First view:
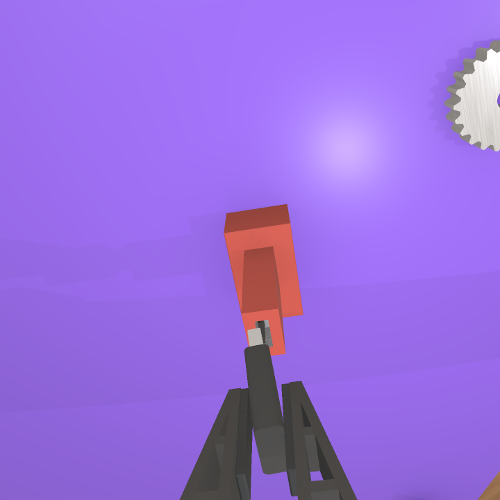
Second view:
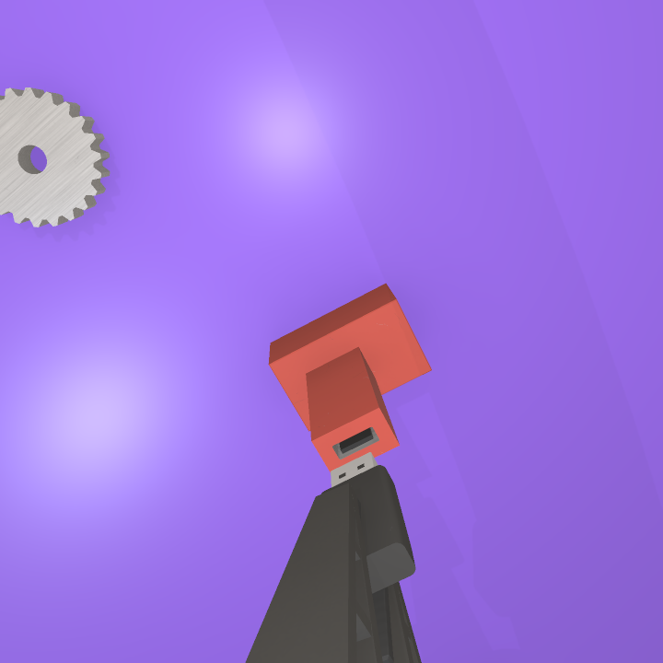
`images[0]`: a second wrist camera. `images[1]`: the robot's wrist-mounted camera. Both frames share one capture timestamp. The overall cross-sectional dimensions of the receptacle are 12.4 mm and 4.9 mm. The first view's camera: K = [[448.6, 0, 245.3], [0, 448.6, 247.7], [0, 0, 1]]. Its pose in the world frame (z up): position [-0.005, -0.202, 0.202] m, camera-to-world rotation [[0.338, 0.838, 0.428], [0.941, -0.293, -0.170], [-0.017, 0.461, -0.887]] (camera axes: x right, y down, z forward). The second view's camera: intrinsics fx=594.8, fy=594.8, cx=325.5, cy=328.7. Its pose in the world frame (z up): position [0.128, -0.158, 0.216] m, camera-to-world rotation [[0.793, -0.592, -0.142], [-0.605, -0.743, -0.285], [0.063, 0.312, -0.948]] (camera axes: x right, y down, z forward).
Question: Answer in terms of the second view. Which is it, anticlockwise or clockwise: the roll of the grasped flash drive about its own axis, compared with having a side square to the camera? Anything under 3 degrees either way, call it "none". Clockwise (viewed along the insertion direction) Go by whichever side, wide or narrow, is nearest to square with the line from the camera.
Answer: anticlockwise
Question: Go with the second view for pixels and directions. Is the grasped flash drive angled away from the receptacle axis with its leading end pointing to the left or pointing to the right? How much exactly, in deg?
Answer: right, 1.6 degrees
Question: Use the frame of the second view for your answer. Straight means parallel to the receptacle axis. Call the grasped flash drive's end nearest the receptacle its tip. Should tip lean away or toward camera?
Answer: toward
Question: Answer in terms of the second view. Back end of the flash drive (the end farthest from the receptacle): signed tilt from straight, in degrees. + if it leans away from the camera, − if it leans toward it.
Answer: -5.2°
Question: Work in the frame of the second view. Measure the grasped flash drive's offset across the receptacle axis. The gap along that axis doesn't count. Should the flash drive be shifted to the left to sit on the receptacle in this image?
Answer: No
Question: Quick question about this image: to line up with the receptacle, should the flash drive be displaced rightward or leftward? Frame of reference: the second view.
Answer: It should be displaced rightward.
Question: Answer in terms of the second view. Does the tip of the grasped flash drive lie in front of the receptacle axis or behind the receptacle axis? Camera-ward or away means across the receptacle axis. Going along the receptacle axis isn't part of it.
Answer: behind
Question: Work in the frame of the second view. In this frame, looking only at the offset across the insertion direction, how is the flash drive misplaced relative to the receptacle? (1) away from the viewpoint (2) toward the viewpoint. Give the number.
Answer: 1
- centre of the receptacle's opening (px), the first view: x=264, y=334
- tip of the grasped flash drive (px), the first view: x=256, y=342
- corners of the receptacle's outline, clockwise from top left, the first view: x=254, y=321, x=268, y=319, x=273, y=346, x=260, y=348
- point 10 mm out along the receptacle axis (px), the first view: x=264, y=352
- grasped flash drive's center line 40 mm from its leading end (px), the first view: x=271, y=436
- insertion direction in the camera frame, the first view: [0.02, -0.46, 0.89]
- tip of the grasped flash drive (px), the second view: x=354, y=468
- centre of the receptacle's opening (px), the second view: x=355, y=443
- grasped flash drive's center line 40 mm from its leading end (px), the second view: x=367, y=560
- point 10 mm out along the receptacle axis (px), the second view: x=360, y=462
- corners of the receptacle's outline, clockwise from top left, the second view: x=331, y=446, x=372, y=426, x=380, y=440, x=339, y=460
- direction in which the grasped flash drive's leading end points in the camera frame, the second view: [-0.02, -0.23, 0.97]
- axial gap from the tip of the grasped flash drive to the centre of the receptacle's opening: 7.1 mm
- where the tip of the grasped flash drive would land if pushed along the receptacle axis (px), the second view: x=351, y=454
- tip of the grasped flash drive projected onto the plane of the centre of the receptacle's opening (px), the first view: x=256, y=329
